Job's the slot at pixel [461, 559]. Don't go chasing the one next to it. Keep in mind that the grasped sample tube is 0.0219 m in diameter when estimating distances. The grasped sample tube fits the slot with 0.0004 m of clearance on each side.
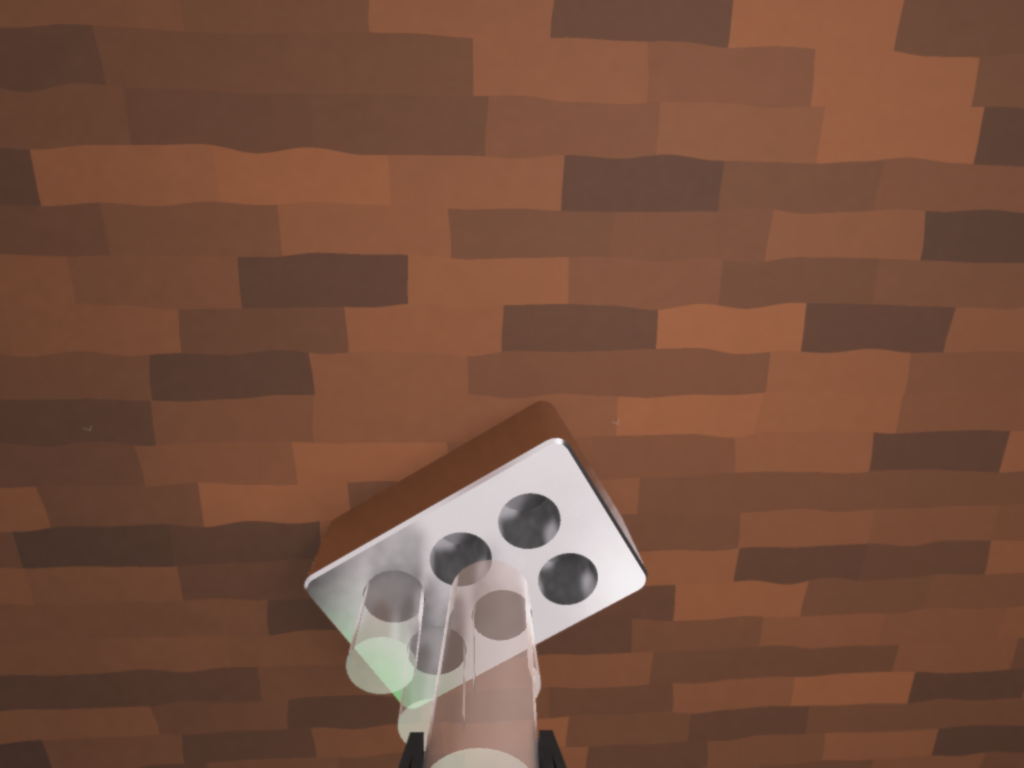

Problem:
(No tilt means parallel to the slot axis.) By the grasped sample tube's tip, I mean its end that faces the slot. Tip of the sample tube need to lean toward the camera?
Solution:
Yes
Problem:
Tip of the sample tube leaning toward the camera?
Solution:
No
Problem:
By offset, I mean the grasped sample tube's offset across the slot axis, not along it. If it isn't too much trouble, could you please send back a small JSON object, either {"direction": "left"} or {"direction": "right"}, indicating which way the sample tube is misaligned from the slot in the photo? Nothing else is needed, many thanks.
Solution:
{"direction": "right"}
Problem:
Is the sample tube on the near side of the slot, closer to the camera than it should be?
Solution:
Yes
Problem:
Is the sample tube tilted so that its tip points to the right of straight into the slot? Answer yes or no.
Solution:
yes
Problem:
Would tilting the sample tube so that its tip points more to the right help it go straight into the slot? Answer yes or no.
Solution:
no
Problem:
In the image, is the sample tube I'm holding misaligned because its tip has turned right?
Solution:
Yes
